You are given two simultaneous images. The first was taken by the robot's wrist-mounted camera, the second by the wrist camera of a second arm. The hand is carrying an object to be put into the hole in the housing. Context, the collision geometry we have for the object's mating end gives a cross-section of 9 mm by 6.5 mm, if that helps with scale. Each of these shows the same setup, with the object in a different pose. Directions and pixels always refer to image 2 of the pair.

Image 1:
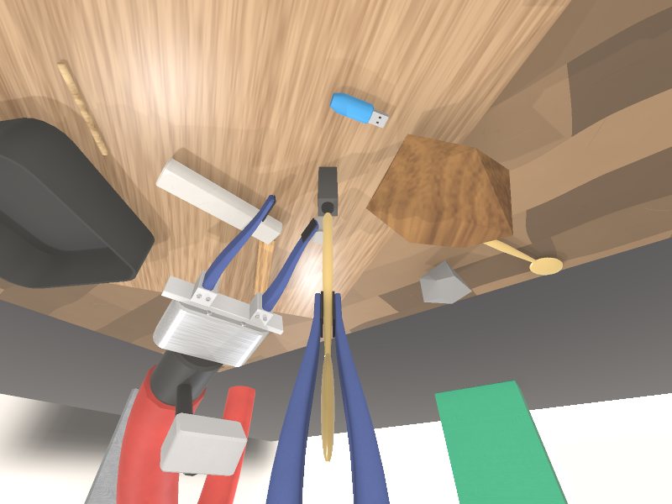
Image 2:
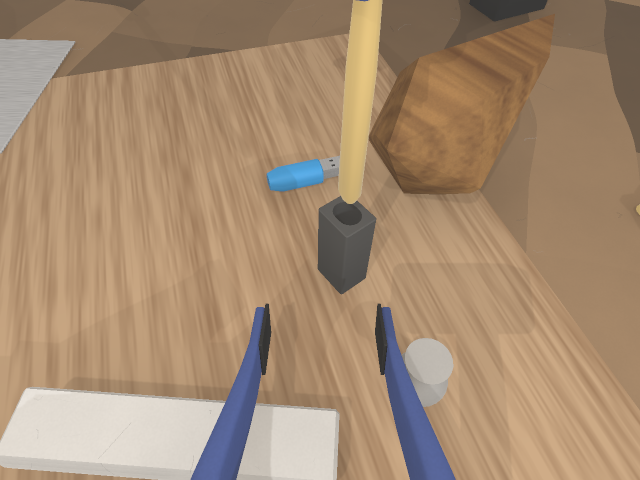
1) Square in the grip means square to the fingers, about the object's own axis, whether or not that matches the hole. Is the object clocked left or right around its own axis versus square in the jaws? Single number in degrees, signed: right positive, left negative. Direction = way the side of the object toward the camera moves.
0.0

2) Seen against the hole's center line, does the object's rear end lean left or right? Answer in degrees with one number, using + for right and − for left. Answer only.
0.0
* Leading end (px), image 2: [348, 198]
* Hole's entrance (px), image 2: [347, 213]
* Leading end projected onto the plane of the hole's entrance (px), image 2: [347, 213]
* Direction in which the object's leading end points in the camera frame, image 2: [-0.02, 0.60, 0.80]

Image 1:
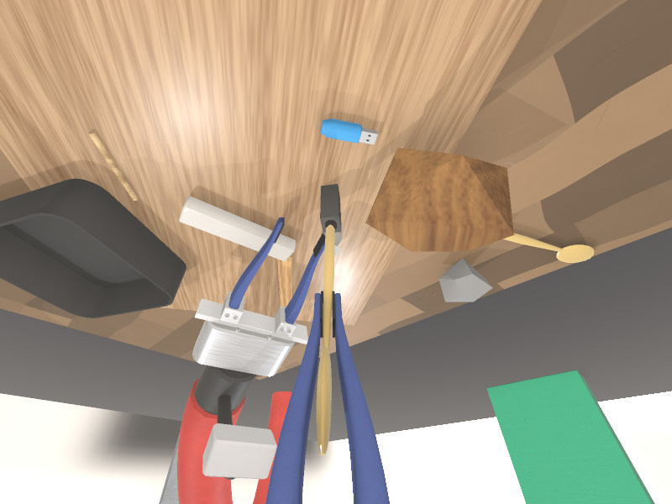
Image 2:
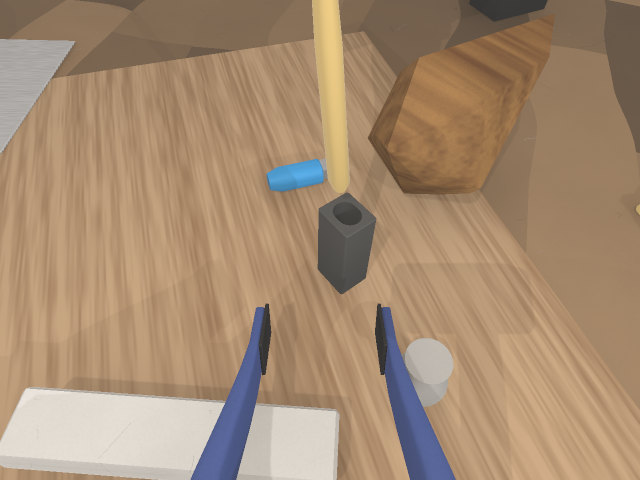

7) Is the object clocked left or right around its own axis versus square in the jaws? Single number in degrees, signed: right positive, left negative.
2.6

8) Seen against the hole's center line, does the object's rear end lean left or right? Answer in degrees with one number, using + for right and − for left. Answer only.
-6.7
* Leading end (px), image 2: [339, 188]
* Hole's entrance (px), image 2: [347, 213]
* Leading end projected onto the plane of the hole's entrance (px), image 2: [338, 204]
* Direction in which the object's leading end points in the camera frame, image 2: [0.09, 0.69, 0.72]

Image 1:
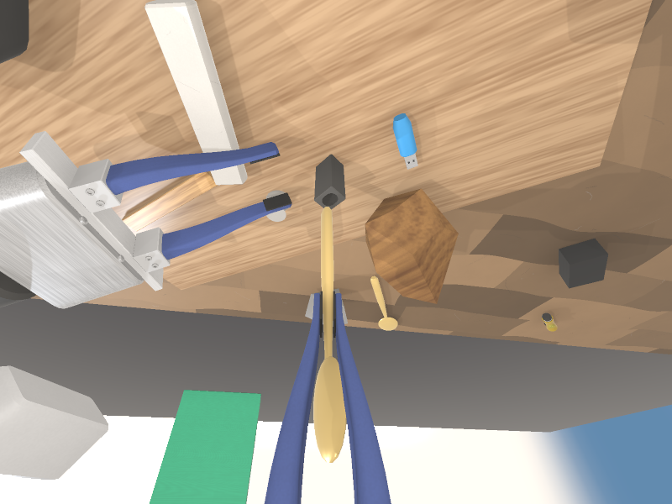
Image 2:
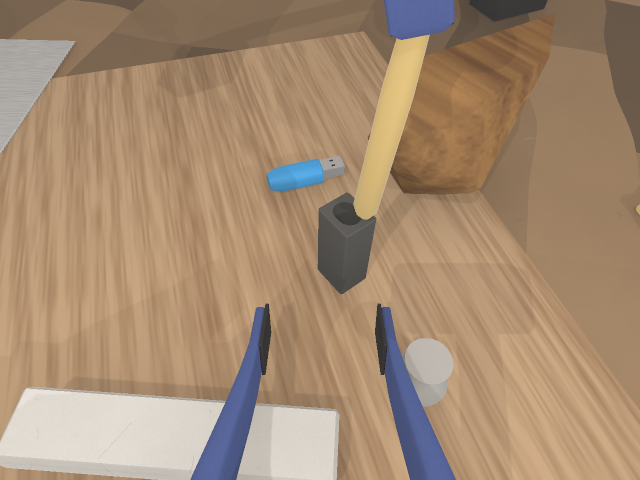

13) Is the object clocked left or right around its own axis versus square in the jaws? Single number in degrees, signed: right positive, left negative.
-30.3

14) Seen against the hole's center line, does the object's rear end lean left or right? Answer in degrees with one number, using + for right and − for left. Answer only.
5.1
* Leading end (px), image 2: [363, 214]
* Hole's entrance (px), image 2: [347, 213]
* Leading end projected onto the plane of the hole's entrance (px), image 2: [362, 219]
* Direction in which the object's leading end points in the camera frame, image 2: [-0.11, 0.59, 0.80]

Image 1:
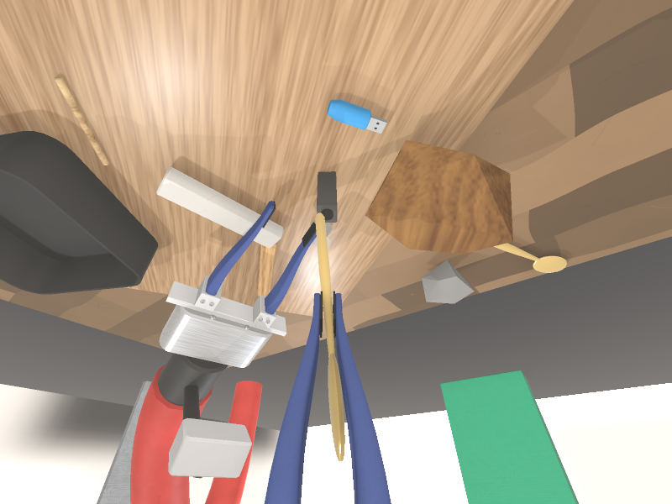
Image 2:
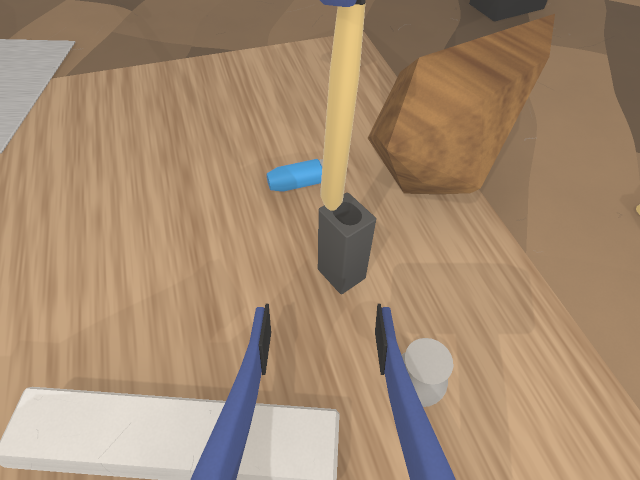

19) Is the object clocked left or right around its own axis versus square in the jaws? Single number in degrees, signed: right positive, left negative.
-0.9

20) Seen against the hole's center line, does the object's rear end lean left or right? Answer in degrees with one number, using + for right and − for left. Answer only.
2.2
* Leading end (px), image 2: [330, 205]
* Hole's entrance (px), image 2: [347, 213]
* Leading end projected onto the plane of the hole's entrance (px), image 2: [330, 214]
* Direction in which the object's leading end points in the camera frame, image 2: [-0.06, 0.65, 0.76]

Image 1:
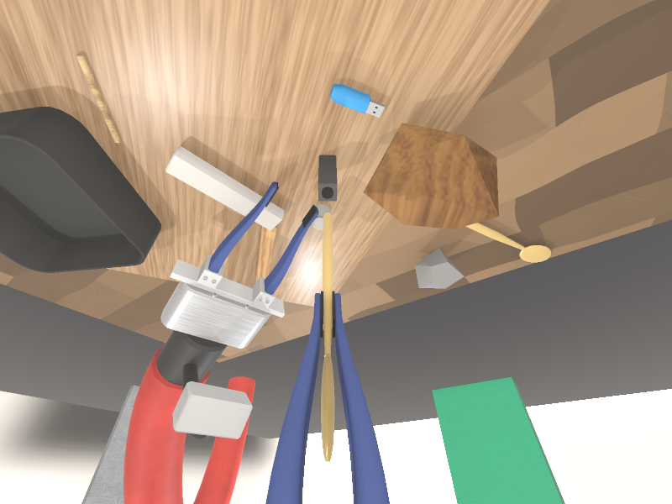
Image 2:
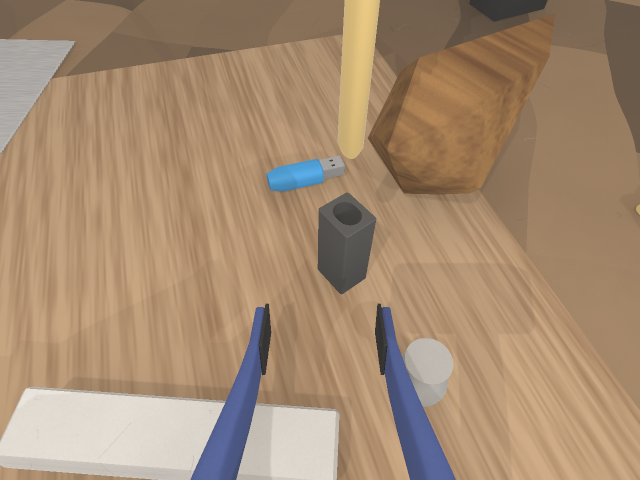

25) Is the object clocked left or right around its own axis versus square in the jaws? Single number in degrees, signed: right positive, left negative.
0.0

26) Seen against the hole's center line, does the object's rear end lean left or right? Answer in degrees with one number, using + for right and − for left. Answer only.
-0.2
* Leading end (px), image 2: [349, 153]
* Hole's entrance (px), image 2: [347, 213]
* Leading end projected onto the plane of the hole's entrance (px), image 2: [344, 210]
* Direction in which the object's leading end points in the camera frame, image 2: [-0.01, 0.60, 0.80]
